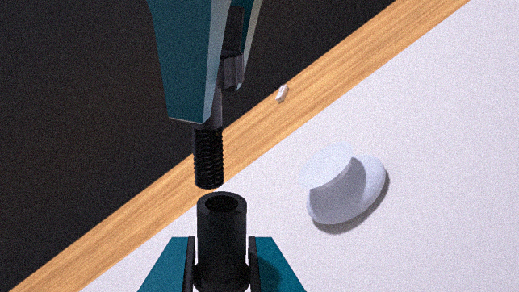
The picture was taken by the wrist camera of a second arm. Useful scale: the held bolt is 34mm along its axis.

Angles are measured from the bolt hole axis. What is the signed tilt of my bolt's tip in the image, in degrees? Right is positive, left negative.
2°

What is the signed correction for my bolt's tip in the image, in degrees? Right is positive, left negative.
-2°

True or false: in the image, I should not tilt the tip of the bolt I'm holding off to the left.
False

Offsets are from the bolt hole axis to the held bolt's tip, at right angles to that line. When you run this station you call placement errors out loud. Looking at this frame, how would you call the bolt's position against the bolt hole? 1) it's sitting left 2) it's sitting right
1
